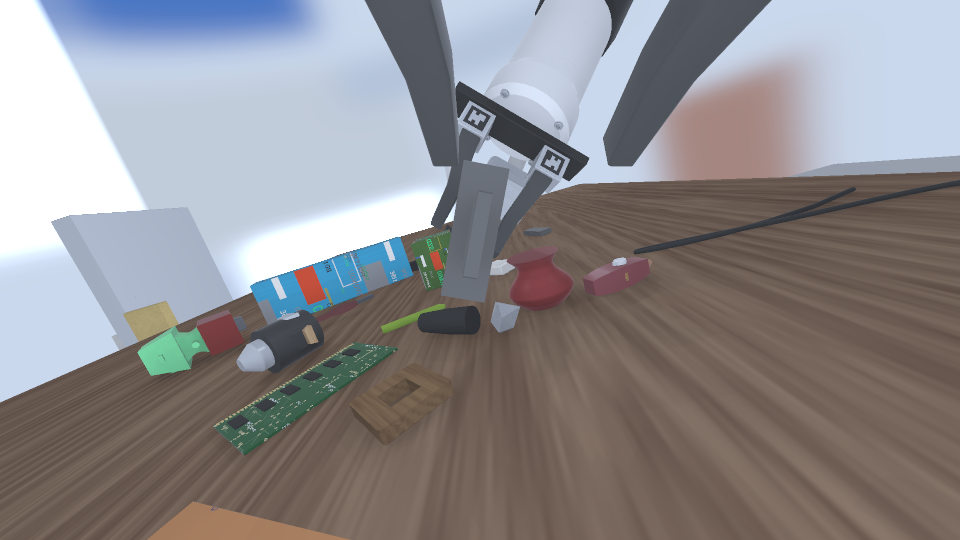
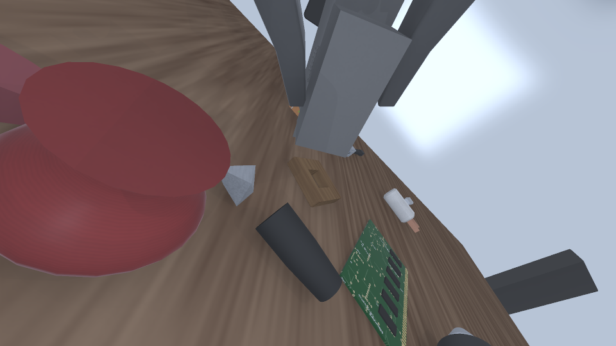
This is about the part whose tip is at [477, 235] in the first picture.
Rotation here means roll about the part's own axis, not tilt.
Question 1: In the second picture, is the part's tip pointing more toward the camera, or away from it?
away
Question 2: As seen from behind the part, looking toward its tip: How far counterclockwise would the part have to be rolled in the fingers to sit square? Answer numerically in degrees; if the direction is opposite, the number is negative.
18
